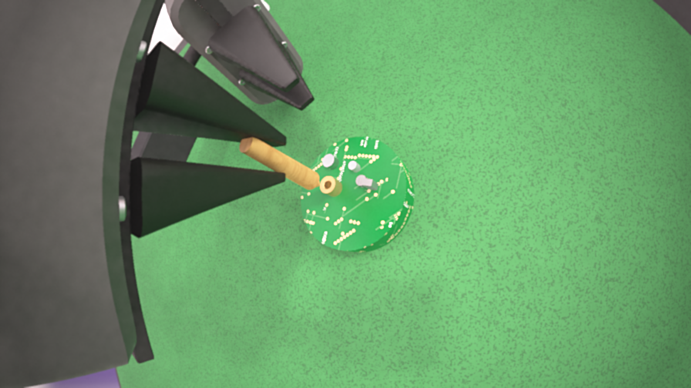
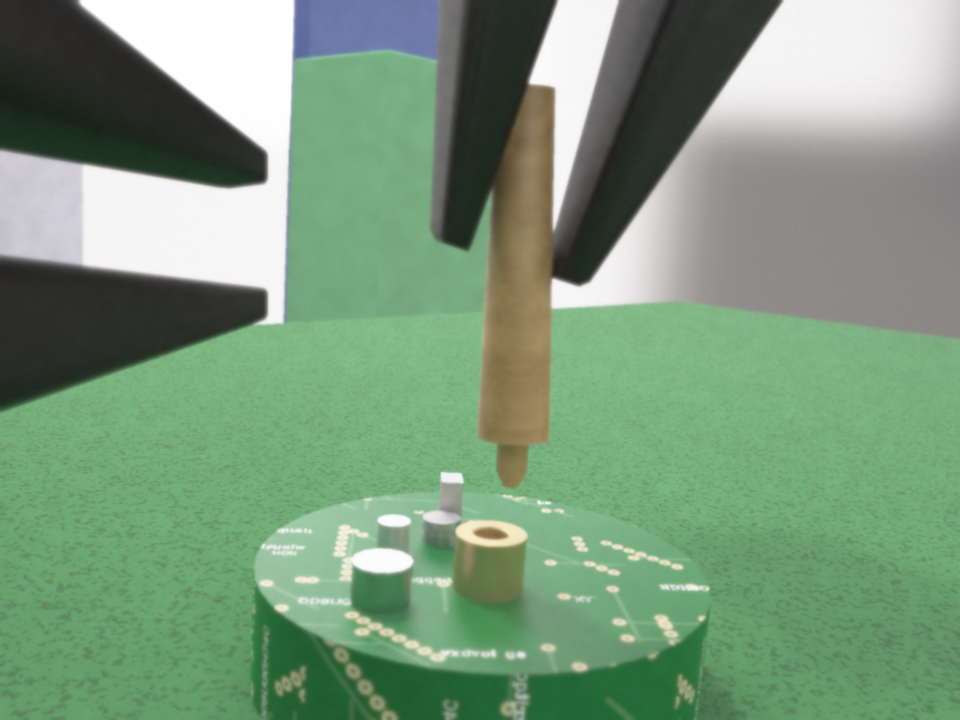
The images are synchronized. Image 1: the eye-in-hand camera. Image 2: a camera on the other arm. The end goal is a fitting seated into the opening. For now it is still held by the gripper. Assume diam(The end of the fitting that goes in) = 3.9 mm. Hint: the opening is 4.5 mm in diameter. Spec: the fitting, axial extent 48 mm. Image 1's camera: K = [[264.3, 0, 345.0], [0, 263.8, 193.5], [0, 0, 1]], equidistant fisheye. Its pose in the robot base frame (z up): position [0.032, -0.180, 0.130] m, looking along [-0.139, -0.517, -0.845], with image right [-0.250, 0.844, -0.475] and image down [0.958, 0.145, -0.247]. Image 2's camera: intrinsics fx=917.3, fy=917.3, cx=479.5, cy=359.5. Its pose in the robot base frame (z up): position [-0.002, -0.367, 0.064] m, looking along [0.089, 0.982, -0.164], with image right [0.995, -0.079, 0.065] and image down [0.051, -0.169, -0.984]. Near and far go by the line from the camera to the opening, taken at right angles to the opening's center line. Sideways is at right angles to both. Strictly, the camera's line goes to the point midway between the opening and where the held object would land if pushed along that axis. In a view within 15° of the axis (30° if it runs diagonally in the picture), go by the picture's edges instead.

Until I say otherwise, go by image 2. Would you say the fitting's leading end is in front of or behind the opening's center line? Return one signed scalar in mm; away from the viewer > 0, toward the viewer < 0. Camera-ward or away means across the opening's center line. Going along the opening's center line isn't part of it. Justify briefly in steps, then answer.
Image 2: tip at (511, 485), opening at (491, 533)
Image 1: tip at (318, 184), opening at (327, 184)
Let g be the gap along the axis, d the offset away from image 2's camera, and s the offset to the right in image 2
s ≈ 2.0 mm
In image 2 it looks 6.0 mm out along the axis: 0.94 g + 0.34 d = 6.0
In image 1 it looks 4.0 mm out along the axis: 0.6 g - 0.79 d - 0.11 s = 4.0
Solving: g = 6.5 mm, d = -0.4 mm
Answer: -0.4
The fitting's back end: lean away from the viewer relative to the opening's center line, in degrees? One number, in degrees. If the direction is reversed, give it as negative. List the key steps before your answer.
If it were straight, the fitting would be seen about 73° from end-on
It's seen about 74° from end-on
Its back end leans 74 - 73 = 1° away from the viewer, so its tip points toward the viewer
Answer: 1
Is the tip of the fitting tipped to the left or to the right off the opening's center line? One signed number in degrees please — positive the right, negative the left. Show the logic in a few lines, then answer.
Tip at (511, 485)
30 mm back along its center line: (520, 243)
If it were straight, that would be at (528, 243)
The difference has a component of 8.3 px to the left
At about 8.36 px/mm, that's 8.3 / 8.36 = 1.0 mm
Its back end leans asin(1.0 / 30) = 2° that way, so its tip points to the right
Answer: 2
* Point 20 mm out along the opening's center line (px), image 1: (303, 172)
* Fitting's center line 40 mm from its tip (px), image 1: (261, 152)
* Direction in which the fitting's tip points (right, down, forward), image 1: [0.45, 0.27, 0.85]
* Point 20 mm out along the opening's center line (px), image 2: (502, 377)
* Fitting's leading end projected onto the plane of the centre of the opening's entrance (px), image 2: (507, 535)
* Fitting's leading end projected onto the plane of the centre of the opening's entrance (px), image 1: (325, 188)
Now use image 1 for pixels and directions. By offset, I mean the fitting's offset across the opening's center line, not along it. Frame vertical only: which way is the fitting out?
Toward the bottom
